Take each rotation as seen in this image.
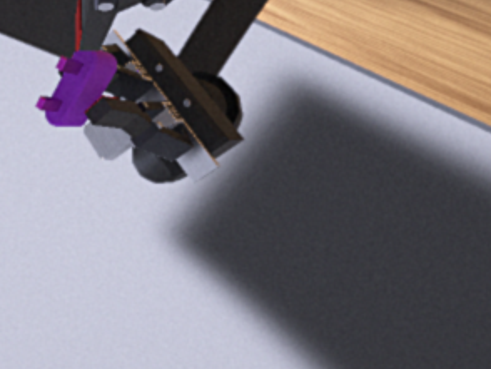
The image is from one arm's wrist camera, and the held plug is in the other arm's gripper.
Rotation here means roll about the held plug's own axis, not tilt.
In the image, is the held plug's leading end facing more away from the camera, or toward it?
Toward

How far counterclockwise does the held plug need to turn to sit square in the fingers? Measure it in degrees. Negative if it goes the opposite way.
-19
